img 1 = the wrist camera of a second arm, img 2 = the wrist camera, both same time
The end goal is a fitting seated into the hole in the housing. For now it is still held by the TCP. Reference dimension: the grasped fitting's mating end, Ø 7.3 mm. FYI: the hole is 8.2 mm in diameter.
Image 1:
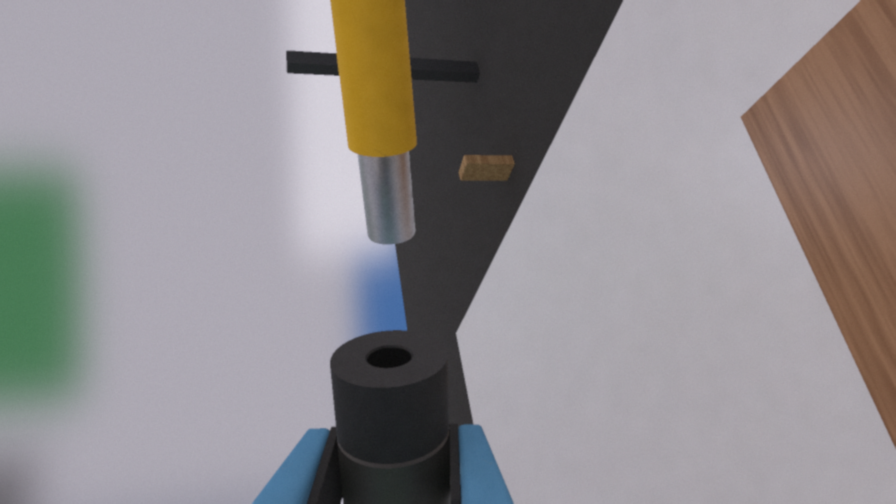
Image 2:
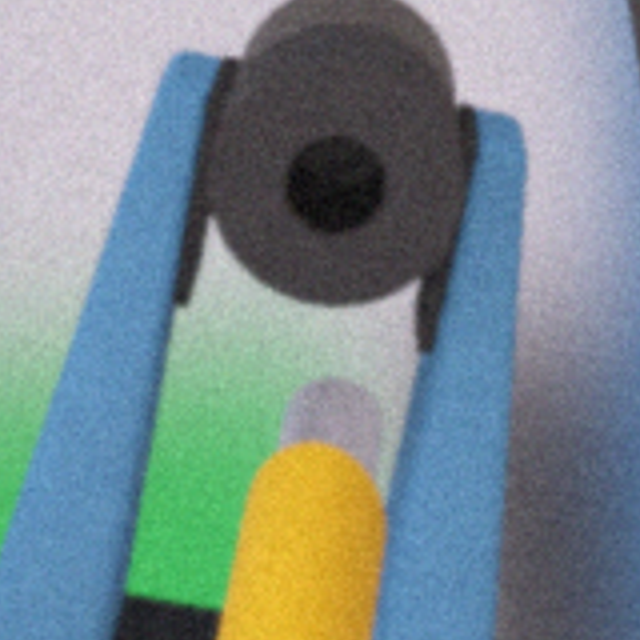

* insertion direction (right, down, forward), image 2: [-0.01, -0.31, 0.95]
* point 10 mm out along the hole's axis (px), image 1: [386, 306]
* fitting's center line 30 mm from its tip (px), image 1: [369, 23]
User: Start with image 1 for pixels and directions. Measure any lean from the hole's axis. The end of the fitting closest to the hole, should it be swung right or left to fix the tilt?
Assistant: It should be swung left.
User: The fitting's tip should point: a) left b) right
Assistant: a
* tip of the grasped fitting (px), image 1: [391, 234]
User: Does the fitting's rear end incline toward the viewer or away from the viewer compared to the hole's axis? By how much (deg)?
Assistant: toward, 9°
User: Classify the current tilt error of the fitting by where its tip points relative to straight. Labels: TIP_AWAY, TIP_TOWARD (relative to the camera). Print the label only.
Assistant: TIP_AWAY
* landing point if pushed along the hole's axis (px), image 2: [343, 300]
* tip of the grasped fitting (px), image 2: [334, 417]
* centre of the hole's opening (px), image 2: [335, 187]
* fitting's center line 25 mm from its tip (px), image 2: [299, 617]
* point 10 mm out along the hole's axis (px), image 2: [332, 222]
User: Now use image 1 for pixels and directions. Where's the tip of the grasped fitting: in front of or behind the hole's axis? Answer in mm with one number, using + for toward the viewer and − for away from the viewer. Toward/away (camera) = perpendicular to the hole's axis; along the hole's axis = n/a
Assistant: 10.0
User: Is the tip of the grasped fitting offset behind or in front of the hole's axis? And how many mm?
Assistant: in front, 10.0 mm
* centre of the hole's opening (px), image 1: [389, 356]
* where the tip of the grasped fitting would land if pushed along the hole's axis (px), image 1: [399, 384]
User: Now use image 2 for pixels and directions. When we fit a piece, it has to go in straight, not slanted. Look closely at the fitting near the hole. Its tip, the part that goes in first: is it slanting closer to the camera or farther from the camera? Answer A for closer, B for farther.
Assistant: A
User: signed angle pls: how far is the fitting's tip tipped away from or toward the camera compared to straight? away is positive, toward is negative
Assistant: -9°
